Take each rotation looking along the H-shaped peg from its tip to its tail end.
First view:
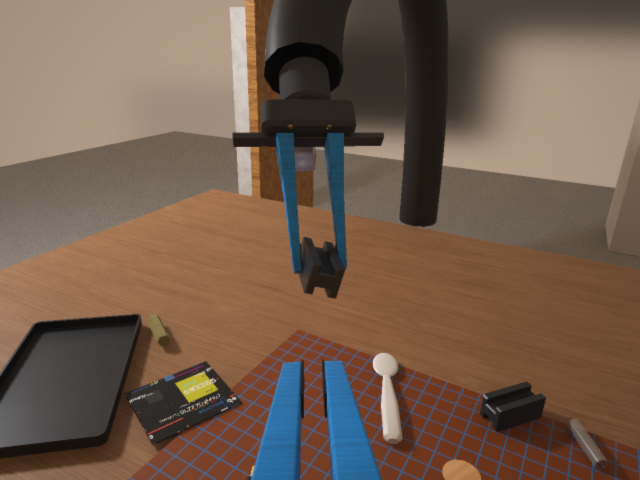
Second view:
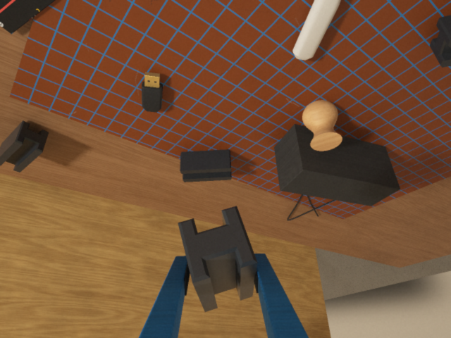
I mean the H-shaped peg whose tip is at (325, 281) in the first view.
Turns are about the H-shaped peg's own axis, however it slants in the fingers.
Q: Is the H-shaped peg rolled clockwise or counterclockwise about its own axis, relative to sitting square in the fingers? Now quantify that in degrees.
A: 15° clockwise
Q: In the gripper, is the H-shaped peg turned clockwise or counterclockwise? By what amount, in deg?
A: 15° clockwise
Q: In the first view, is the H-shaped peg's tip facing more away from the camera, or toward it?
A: toward
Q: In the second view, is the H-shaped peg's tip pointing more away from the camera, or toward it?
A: away
